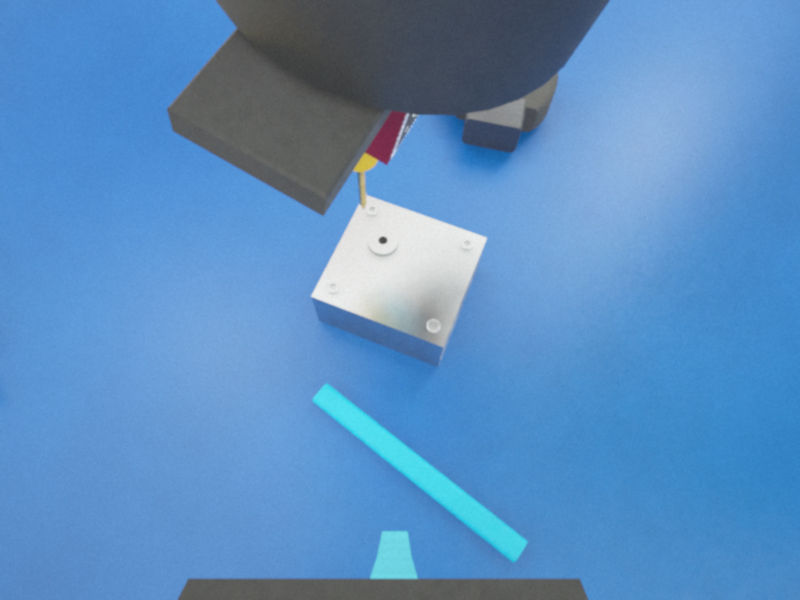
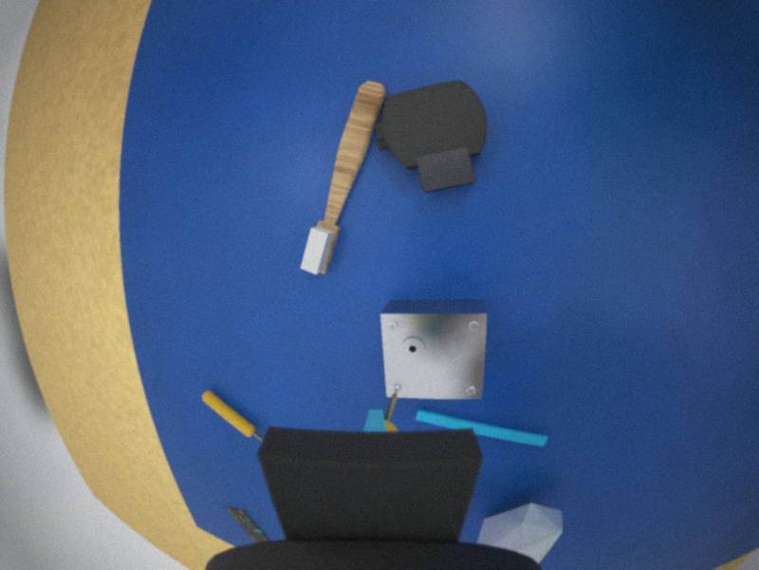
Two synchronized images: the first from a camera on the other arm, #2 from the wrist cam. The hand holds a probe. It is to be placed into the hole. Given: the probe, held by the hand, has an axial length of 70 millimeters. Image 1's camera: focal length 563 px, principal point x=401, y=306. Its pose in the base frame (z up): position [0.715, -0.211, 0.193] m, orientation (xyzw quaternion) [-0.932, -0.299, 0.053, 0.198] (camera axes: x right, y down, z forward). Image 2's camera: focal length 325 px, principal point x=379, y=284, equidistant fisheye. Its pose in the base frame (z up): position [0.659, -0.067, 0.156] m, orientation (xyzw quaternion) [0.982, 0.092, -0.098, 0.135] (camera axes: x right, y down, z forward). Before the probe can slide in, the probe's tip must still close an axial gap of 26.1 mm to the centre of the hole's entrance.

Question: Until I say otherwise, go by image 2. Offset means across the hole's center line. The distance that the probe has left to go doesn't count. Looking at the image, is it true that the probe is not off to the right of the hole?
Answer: Yes
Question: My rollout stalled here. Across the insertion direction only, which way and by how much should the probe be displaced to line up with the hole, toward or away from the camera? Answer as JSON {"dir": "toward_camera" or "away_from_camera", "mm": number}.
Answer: {"dir": "toward_camera", "mm": 7.0}
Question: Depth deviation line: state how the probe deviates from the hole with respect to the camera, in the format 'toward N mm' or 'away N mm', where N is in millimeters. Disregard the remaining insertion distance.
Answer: away 7.0 mm
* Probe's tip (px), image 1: x=363, y=209
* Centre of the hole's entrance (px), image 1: x=382, y=240
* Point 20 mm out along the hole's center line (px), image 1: x=382, y=207
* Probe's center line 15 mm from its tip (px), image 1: x=361, y=178
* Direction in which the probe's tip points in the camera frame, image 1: [-0.02, 0.40, 0.92]
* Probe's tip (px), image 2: x=396, y=391
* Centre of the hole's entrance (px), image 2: x=412, y=349
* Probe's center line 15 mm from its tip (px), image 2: x=388, y=414
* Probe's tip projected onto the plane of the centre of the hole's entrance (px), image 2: x=405, y=361
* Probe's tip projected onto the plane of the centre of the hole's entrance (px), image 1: x=366, y=251
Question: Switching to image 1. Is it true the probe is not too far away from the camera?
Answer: Yes
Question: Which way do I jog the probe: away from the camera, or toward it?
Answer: away
